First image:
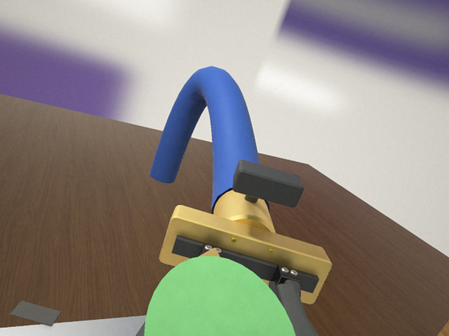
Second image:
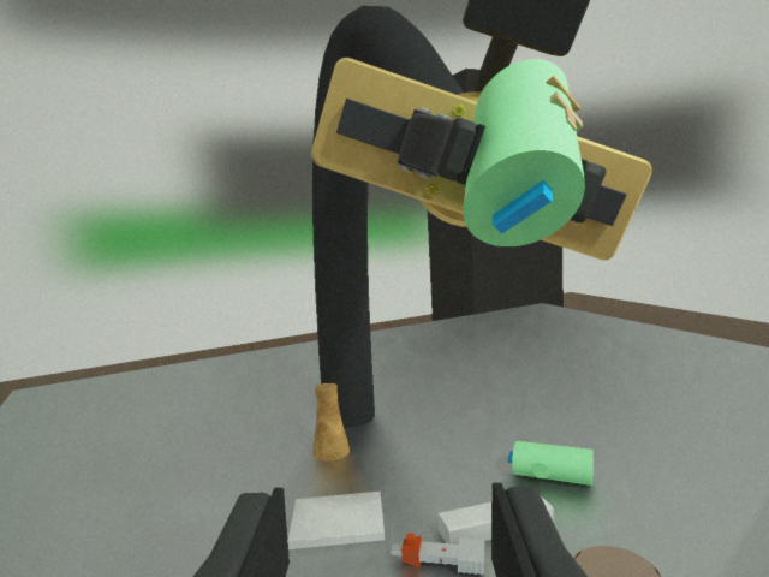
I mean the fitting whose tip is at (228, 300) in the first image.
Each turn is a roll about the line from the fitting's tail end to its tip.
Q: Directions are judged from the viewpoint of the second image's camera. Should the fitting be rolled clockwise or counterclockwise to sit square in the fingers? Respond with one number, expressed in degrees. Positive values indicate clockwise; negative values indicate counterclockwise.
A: -28

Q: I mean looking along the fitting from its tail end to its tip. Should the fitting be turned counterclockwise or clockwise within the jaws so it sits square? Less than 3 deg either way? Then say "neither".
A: clockwise

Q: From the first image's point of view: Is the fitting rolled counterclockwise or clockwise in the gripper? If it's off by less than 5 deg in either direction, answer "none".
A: counterclockwise
